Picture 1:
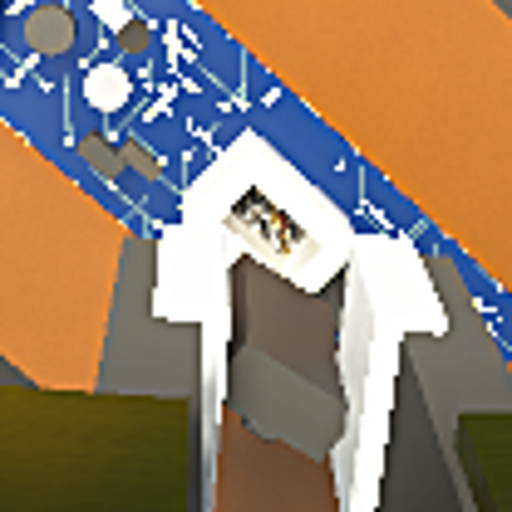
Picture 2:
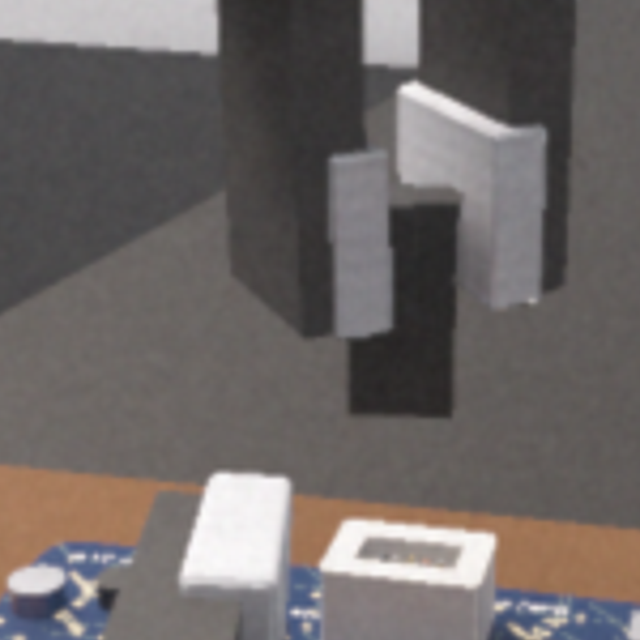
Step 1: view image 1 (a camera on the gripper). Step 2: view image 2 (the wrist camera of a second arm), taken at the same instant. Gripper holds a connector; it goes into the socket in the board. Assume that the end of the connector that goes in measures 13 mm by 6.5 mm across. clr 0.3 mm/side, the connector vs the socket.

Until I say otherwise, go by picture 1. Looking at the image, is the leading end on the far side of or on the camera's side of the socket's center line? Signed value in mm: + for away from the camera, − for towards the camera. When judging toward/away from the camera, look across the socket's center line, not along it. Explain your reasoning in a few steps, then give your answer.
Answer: Picture 1: leading end at (270,296), socket at (272,234)
Picture 2: leading end at (402,407), socket at (409,552)
Let g be the gap along the axis, d the offset away from picture 1's camera, and s the offset to the right in picture 1
s ≈ -2.0 mm
In picture 1 it looks 7.4 mm out along the axis: 0.32 g + 0.95 d + 0.02 s = 7.4
In picture 2 it looks 18.2 mm out along the axis: 0.88 g - 0.34 d + 0.33 s = 18.2
Solving: g = 21.6 mm, d = 0.5 mm
Answer: 0.5
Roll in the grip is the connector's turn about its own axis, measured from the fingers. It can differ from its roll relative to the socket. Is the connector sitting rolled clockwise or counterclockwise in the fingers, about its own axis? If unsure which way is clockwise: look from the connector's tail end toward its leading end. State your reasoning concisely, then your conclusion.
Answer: Across its leading end, its midline runs from (227,268) to (313,324)
Square in the fingers, that would run from (217,293) to (323,299)
So it's rolled about 31° clockwise
Answer: Clockwise
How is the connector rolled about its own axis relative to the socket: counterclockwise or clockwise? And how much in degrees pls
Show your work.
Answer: Across its leading end, its midline runs from (227,268) to (313,324)
Matched to the socket, that would run from (231,263) to (308,329)
So it's rolled about 8° counterclockwise
Answer: 8 degrees counterclockwise
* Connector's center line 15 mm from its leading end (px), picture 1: (277,348)
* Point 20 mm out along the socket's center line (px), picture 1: (284,283)
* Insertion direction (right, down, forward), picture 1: [-0.01, -0.24, 0.97]
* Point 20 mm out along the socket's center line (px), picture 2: (409,413)
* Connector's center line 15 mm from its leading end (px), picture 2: (401,297)
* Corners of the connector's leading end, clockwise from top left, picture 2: (353,395), (454,398), (452,420), (348,417)
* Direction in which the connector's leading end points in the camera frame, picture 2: [0.02, 0.91, 0.41]
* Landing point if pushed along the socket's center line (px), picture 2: (402,558)
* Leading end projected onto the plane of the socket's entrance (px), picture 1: (259,241)
